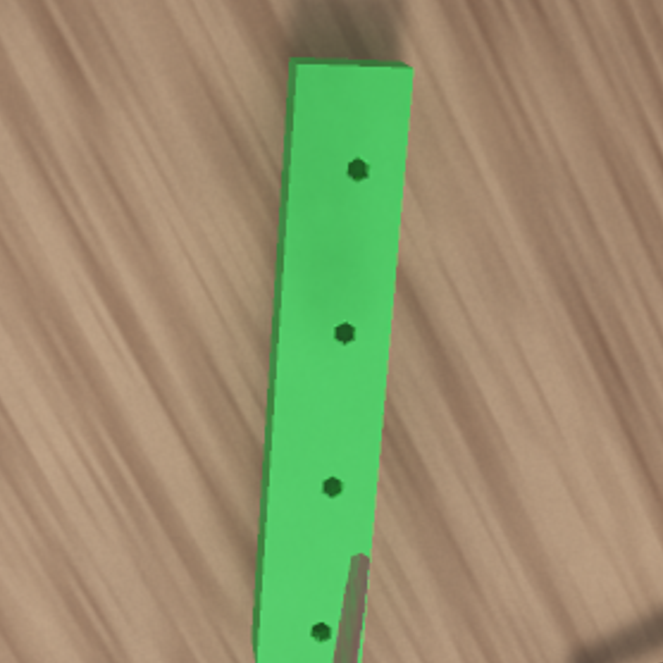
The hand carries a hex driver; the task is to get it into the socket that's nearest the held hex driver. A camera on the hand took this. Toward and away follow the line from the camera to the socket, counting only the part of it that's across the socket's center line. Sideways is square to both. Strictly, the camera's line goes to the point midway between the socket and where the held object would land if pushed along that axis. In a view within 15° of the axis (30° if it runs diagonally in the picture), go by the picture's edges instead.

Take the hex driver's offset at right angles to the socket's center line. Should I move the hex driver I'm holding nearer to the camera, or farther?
I should move it farther.
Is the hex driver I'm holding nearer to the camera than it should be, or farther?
It's nearer than it should be.
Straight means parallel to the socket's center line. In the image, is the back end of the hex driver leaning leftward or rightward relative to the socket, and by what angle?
Leftward, 10°
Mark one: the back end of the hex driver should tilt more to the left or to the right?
right
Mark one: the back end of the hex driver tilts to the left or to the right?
left
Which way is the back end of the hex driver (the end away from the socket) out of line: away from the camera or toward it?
Toward it
